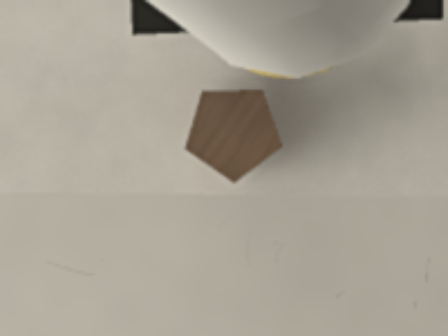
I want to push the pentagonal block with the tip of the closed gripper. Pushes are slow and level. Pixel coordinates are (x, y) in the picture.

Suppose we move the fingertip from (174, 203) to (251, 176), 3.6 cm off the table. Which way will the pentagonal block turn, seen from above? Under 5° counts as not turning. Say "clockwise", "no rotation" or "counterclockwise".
counterclockwise
